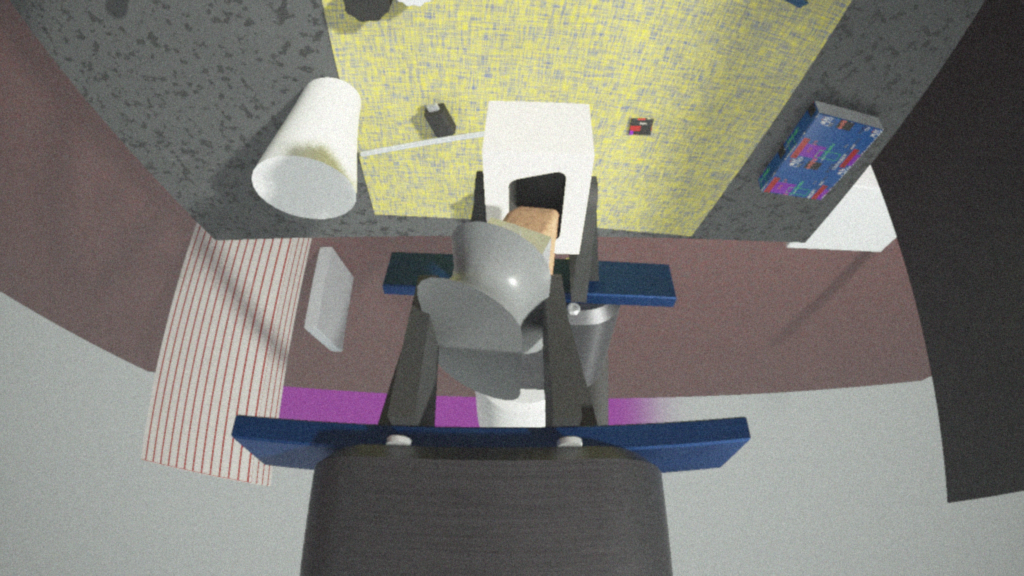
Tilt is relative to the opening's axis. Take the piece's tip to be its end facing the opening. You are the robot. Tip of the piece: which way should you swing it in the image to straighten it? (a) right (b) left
b
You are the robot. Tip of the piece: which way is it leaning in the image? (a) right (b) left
a
